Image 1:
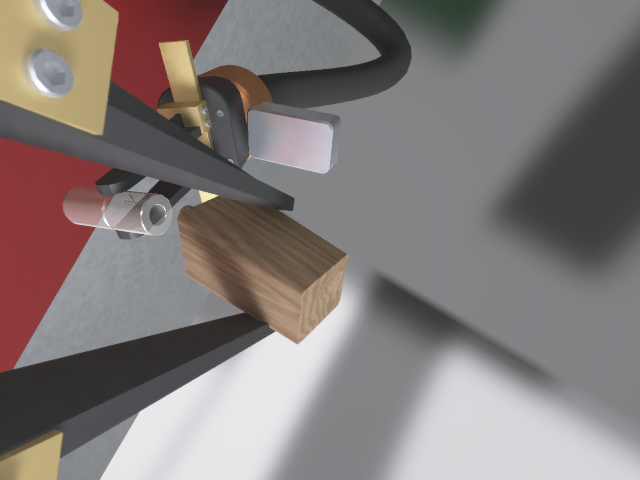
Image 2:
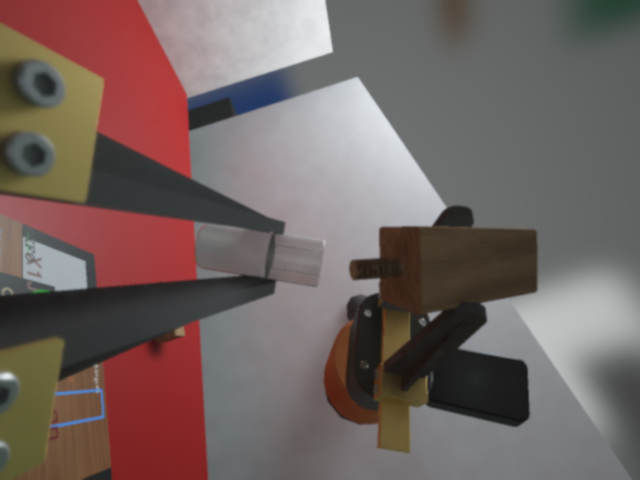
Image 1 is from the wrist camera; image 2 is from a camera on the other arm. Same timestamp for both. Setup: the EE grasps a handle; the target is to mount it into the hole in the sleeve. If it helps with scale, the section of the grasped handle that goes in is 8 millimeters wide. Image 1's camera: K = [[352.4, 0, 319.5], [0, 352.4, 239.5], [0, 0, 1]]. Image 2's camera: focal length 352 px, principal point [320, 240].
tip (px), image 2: [352, 270]
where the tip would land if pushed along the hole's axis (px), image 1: [164, 210]
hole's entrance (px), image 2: [321, 263]
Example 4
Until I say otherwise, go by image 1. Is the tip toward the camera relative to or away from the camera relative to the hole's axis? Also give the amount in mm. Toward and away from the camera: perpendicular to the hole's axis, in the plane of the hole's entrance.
away, 3.2 mm
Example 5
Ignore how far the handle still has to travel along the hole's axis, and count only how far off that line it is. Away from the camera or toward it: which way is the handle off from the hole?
away
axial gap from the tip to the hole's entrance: 11.7 mm
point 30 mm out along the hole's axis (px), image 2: [400, 276]
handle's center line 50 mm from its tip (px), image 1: [273, 267]
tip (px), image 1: [186, 213]
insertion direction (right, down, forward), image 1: [-0.94, -0.12, 0.31]
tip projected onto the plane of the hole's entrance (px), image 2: [321, 265]
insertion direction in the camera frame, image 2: [-0.99, -0.16, 0.01]
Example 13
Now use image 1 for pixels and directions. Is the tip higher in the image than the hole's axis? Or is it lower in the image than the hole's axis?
higher
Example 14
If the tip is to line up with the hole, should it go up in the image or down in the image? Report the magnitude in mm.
down, 2.2 mm
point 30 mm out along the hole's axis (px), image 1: [217, 222]
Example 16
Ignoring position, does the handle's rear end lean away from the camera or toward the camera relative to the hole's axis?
toward
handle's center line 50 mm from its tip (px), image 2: [466, 262]
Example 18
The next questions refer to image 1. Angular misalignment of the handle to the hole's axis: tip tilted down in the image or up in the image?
up
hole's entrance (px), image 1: [158, 214]
